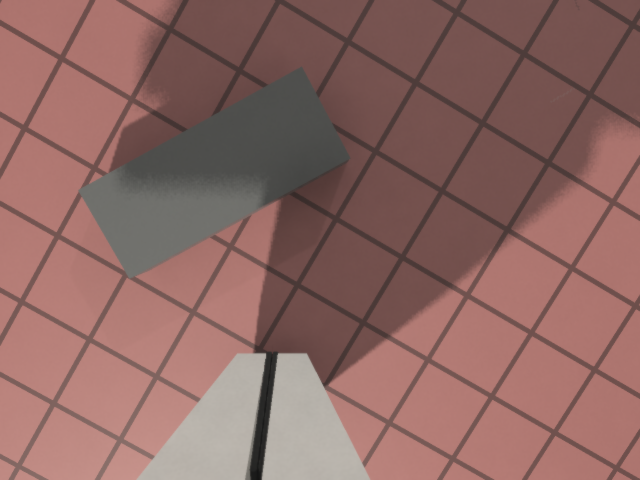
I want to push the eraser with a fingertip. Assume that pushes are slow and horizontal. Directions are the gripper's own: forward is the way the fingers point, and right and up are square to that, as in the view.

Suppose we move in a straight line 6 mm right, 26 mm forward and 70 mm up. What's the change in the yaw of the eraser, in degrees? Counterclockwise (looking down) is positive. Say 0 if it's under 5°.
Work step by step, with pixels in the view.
The push goes from [273, 379] to [298, 63].
In the view, it goes mostly up.
The center of mass is at [219, 175].
The push's line passes right of the center of mass.
Pushing up, right of the center of mass, turns it counterclockwise.
Answer: 44

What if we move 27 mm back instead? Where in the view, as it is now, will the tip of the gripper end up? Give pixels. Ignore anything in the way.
[262, 478]

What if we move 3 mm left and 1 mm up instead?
[261, 375]

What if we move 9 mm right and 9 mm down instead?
[310, 406]
